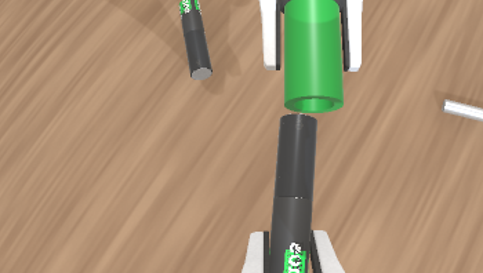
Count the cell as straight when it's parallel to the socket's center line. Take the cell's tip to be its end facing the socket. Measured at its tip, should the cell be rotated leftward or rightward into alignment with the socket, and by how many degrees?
Leftward, 4°
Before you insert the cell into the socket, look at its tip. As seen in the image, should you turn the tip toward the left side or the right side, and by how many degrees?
The left side, 4 degrees
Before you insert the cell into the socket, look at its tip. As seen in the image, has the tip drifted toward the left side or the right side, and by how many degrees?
The right side, 4 degrees
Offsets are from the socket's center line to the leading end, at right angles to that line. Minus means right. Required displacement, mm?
-4 mm
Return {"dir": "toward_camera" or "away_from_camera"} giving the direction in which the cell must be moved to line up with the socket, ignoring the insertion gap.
{"dir": "away_from_camera"}
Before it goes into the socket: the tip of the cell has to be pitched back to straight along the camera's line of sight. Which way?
Toward the lens
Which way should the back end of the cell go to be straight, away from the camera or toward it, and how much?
Away from the camera, 3 degrees.
